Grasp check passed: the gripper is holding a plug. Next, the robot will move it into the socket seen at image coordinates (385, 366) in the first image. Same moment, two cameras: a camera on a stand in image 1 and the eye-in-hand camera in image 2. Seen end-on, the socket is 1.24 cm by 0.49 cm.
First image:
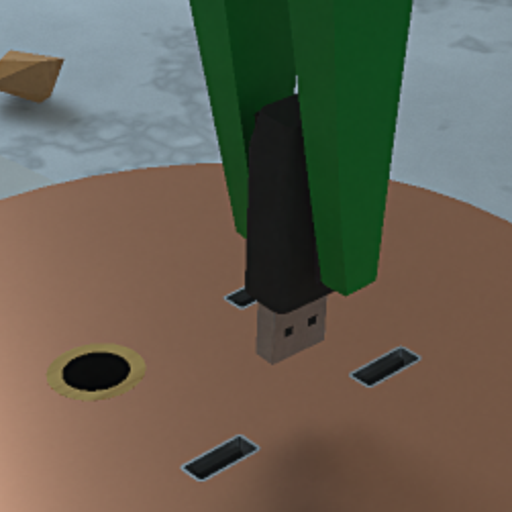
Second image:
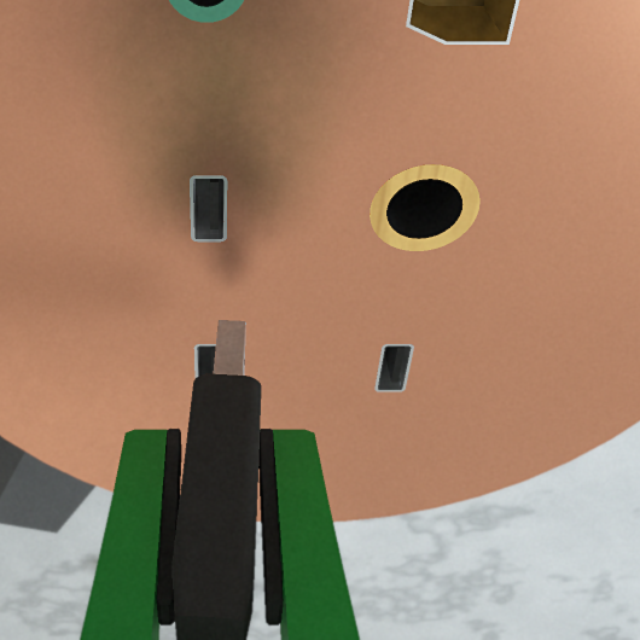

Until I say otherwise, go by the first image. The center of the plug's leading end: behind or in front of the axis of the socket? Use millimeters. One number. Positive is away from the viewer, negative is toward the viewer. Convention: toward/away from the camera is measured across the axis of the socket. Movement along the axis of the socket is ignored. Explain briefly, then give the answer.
The first image: leading end at (290, 347), socket at (385, 366)
The second image: leading end at (231, 344), socket at (210, 368)
Let g be the gap along the axis, d the offset away from the first image's camera, and s the offset to the right in the first image
s ≈ -16.5 mm
In the first image it looks 3.5 mm out along the axis: 0.82 g + 0.58 d + 0.02 s = 3.5
In the second image it looks 3.5 mm across the axis (right is positive): 0.76 d - 0.65 s = 3.5
Solving: g = 11.4 mm, d = -9.5 mm
So: -9.5
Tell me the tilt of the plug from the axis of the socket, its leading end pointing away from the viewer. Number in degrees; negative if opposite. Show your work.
Leading end at (290, 347)
30 mm back along its center line: (297, 197)
If it were straight, that would be at (283, 195)
The difference has a component of 2.3 px toward the viewer
At about 3.09 px/mm, that's 2.3 / 3.09 = 0.7 mm
Its tail end leans asin(0.7 / 30) = 1° that way, so its leading end points away from the viewer
So: 1
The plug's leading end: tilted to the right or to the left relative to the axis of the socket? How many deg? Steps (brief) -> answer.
Leading end at (290, 347)
30 mm back along its center line: (297, 197)
If it were straight, that would be at (283, 195)
The difference has a component of 14.1 px to the right
At about 6.17 px/mm, that's 14.1 / 6.17 = 2.3 mm
Its tail end leans asin(2.3 / 30) = 4° that way, so its leading end points to the left
So: 4 degrees left
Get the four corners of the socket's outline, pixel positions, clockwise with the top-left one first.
(350, 375), (401, 347), (419, 358), (369, 386)
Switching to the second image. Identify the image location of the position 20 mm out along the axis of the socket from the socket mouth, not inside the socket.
(209, 458)
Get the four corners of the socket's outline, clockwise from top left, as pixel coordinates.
(197, 345), (223, 345), (223, 389), (198, 389)
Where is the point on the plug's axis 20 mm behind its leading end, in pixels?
(224, 449)
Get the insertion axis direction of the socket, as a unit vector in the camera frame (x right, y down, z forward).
[0.00, -0.60, 0.80]
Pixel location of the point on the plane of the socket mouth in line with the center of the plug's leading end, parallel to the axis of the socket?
(231, 296)
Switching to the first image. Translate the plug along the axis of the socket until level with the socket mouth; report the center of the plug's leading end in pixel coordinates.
(292, 400)
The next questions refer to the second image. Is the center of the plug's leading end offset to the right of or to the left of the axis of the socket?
Right
